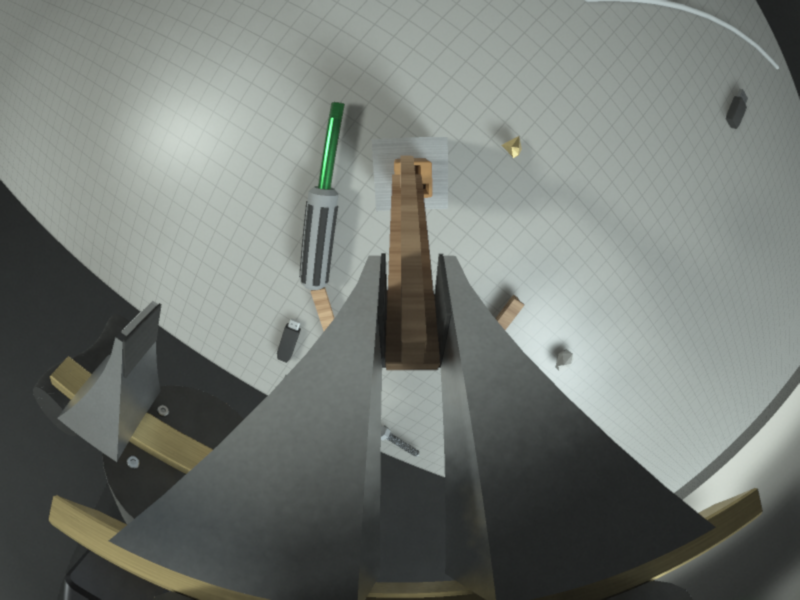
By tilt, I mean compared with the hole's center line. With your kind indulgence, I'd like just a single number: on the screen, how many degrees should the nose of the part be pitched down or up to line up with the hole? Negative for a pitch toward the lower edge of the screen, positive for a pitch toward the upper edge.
-21°
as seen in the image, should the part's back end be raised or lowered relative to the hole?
it should be raised.
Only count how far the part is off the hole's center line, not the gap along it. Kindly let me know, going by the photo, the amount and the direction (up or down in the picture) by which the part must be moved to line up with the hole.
Down, 5.4 mm
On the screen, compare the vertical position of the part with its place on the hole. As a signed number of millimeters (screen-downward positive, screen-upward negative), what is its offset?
-5.4 mm
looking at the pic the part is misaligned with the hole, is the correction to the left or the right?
to the right
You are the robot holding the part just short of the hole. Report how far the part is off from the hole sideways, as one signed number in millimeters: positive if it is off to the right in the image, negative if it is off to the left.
-2.9 mm
